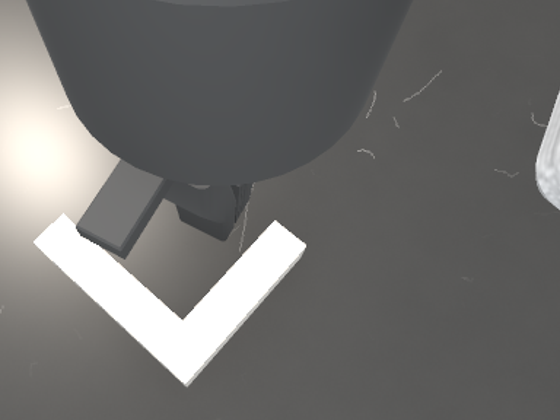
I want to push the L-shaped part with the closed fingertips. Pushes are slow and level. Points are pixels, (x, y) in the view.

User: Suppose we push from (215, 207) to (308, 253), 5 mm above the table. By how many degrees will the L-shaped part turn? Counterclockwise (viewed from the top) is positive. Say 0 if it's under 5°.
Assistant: -27
